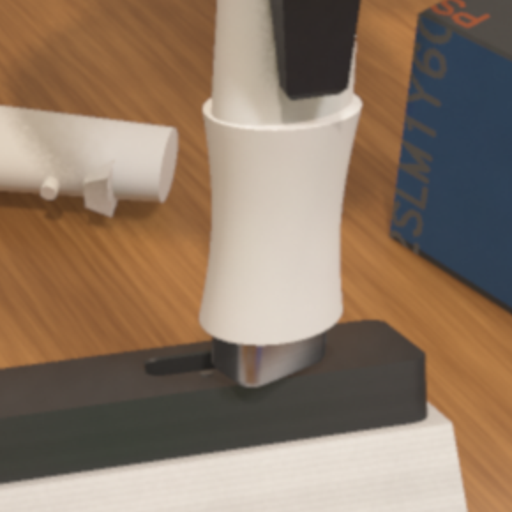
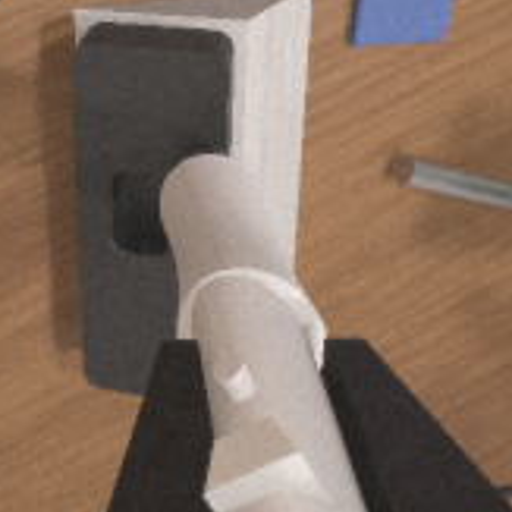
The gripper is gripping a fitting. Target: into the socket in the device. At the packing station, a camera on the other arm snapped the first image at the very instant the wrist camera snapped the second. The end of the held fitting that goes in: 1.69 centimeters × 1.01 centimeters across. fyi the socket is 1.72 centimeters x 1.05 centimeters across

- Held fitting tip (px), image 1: (268, 361)
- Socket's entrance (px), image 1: (198, 361)
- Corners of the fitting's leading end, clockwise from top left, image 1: (207, 363), (287, 334), (329, 358), (248, 390)
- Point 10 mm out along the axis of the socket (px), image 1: (192, 300)
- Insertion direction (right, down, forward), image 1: [0.09, 0.93, 0.36]
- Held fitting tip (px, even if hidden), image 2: (212, 190)
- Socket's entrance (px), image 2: (138, 216)
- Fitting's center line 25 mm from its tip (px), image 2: (235, 278)
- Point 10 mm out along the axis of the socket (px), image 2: (126, 250)
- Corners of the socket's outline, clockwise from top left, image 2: (110, 172), (167, 179), (166, 259), (112, 251)
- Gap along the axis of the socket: 2.4 mm
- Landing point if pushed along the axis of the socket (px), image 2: (213, 182)
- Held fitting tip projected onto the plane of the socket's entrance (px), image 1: (270, 376)
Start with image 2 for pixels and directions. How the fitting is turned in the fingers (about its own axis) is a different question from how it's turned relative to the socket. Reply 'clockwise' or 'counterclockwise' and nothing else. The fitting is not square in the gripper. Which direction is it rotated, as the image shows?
counterclockwise
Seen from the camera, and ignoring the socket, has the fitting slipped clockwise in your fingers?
No
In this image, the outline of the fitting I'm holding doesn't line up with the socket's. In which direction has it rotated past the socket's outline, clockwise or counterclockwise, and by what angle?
Counterclockwise, 29°.
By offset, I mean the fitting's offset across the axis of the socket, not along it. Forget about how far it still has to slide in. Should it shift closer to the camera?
No
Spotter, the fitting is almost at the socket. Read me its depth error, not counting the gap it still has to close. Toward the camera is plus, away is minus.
+11.8 mm
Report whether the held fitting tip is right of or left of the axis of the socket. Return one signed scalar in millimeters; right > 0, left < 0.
11.2
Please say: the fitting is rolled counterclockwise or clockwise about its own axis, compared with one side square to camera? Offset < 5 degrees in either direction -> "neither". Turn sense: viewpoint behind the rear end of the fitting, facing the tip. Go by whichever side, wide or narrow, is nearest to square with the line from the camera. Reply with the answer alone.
Counterclockwise
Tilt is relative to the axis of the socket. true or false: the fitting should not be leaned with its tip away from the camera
true
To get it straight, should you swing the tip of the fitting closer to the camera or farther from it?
closer
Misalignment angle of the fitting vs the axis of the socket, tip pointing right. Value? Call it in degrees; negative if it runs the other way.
-13
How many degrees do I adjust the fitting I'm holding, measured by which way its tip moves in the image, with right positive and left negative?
13°
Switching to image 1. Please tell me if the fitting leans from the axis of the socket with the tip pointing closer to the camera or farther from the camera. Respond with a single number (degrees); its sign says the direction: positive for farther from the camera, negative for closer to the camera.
14
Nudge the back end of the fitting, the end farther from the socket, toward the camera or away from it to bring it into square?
Away from it
